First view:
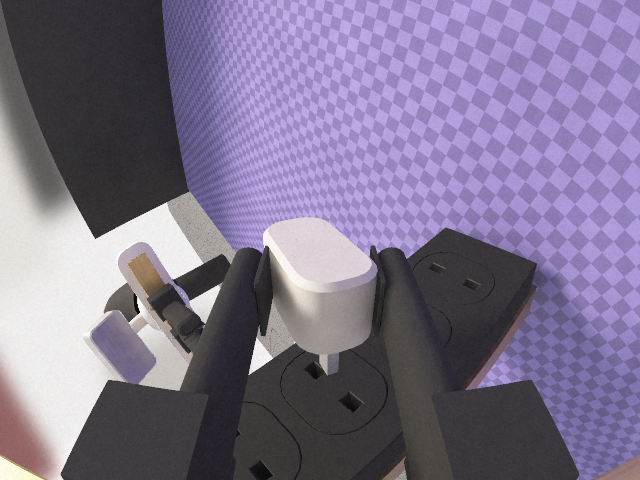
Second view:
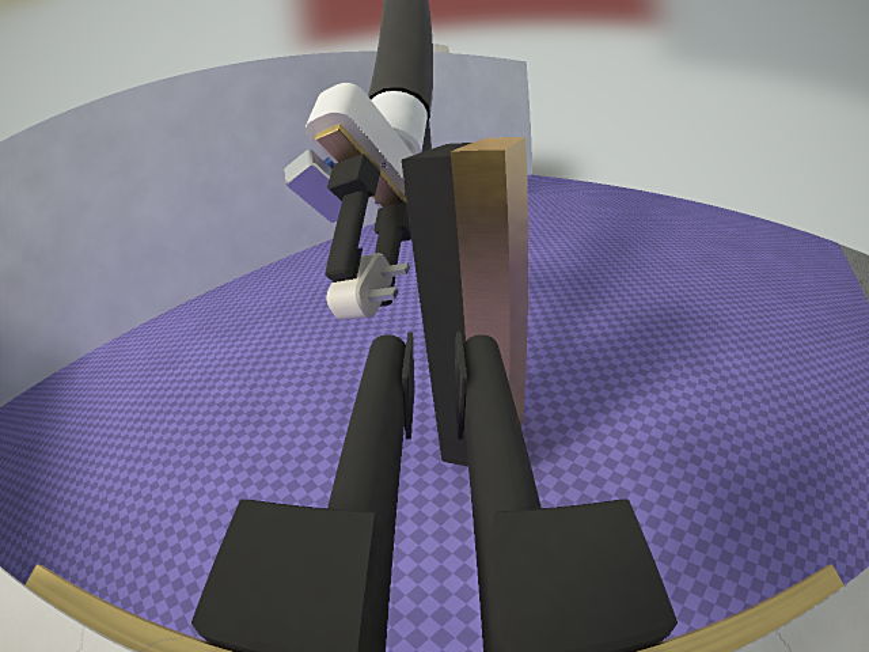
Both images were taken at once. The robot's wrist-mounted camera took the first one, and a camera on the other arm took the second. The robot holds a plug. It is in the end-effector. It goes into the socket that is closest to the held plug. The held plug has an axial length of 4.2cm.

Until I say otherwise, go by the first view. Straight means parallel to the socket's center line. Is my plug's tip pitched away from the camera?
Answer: No.
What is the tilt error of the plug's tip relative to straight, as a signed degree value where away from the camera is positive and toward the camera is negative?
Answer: -5°
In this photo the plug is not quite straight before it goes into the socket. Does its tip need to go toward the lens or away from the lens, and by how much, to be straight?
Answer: Away from the lens, 5°
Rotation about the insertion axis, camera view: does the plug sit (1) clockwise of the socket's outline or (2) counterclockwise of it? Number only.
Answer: 1
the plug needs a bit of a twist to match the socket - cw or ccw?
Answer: ccw
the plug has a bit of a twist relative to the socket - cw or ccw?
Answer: cw
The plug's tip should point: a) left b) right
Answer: b
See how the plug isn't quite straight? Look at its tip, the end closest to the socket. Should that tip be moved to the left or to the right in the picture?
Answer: Right
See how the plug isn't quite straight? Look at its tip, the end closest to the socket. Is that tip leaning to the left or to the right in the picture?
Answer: Left
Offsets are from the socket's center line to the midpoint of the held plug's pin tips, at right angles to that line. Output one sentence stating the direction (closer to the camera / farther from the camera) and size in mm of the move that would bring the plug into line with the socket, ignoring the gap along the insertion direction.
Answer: Move it 4.6 mm closer to the camera.
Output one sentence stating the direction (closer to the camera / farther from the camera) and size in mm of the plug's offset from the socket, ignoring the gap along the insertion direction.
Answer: The plug is 4.6 mm farther from the camera.
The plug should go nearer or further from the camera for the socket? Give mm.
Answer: Nearer, 4.6 mm.
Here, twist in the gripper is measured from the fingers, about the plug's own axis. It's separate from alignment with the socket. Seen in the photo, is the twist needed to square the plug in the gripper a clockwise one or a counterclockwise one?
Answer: It's a clockwise twist.
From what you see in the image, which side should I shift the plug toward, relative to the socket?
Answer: The right
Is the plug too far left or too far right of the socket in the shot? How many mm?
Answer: Left, 2.4 mm
